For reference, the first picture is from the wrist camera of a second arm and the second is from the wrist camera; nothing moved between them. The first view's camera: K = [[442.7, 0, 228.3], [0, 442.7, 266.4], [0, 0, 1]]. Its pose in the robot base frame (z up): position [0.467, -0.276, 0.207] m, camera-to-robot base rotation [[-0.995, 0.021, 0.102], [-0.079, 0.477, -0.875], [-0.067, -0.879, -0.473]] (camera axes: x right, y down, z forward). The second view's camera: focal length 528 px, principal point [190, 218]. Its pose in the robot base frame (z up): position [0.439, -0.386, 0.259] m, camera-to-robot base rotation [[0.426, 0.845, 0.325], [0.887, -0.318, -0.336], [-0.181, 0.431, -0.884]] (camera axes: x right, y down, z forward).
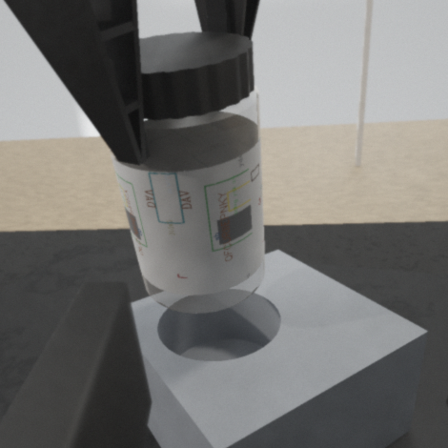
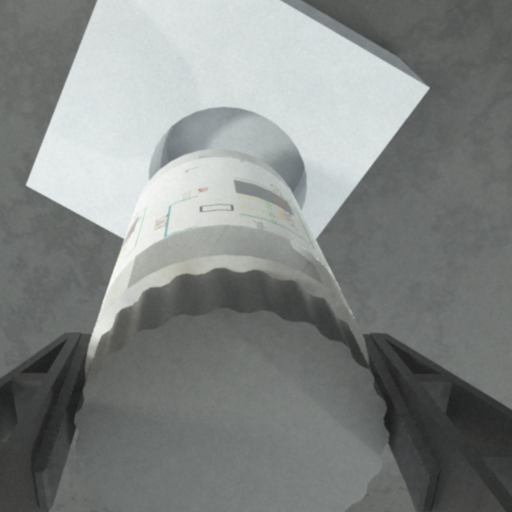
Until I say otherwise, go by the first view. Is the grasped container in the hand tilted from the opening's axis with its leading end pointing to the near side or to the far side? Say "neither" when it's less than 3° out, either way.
Far side

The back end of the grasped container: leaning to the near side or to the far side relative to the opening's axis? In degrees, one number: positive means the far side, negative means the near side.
-10

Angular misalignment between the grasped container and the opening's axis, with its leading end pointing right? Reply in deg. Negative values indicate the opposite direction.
2

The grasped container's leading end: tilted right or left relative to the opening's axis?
Right

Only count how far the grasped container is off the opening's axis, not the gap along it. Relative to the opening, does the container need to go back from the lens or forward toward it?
Forward toward the lens, 3 mm.

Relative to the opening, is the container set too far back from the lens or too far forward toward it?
Too far back from the lens, 3 mm.
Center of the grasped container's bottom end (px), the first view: [205, 274]
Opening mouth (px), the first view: [219, 320]
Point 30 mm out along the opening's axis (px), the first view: [213, 258]
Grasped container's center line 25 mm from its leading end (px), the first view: [197, 223]
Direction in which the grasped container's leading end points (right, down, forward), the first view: [0.08, 0.78, 0.62]
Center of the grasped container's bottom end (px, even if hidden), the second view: [215, 227]
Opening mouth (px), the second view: [225, 185]
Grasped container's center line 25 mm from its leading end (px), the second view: [218, 264]
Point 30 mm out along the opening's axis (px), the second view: [212, 225]
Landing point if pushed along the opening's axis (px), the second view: [224, 199]
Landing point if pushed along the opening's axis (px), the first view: [209, 317]

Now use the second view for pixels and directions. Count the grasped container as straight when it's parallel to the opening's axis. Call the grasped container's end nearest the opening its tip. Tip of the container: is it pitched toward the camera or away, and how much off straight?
Away, 7°

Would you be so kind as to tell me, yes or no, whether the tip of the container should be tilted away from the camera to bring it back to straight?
No
